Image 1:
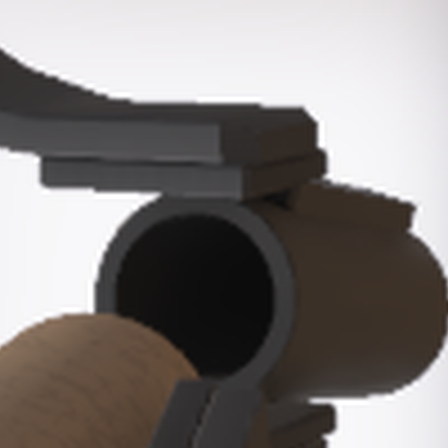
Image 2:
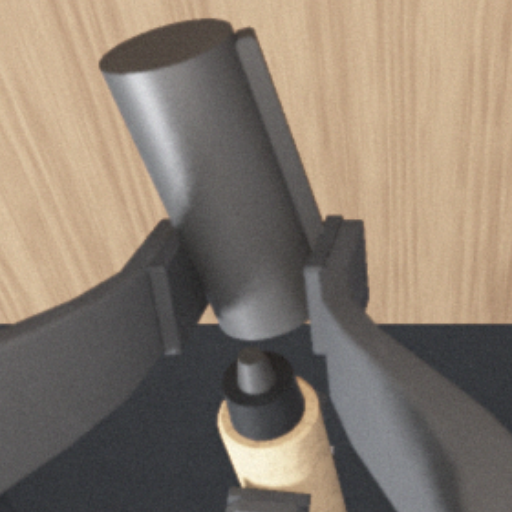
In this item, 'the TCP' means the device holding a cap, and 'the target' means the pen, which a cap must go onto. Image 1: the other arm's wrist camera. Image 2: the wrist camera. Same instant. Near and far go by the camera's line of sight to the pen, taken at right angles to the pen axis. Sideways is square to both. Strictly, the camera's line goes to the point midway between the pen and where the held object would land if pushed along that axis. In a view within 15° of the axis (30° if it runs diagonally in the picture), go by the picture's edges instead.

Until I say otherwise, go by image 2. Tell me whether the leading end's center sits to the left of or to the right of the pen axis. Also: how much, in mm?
Right, 5.3 mm
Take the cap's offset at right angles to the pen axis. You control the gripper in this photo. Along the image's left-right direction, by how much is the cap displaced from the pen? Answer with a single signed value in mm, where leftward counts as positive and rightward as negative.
-5.3 mm
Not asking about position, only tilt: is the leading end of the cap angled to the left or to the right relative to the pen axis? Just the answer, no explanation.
Right
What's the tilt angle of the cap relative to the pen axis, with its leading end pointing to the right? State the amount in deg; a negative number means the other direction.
5.5
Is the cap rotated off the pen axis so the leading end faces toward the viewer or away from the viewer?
Toward
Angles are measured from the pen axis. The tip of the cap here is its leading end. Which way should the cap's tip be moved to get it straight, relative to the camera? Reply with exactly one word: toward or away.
away
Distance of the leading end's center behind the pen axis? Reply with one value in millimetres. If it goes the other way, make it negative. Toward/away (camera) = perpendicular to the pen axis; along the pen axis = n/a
0.5
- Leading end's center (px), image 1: (194, 298)
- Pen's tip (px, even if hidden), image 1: (139, 386)
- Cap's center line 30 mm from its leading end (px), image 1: (331, 306)
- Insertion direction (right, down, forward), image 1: [0.00, 0.26, -0.96]
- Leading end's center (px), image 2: (274, 305)
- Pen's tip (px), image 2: (250, 355)
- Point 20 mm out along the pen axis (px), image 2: (219, 261)
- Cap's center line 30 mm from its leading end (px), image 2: (195, 115)
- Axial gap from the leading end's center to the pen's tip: 8.5 mm
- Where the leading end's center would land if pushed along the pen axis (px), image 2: (285, 342)
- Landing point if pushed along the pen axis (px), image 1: (171, 319)
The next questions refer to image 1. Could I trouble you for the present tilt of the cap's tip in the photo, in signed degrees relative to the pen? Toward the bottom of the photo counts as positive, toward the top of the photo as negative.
-10.7°
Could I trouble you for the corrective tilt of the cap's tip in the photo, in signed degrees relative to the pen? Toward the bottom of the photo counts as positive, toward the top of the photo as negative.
+10.7°
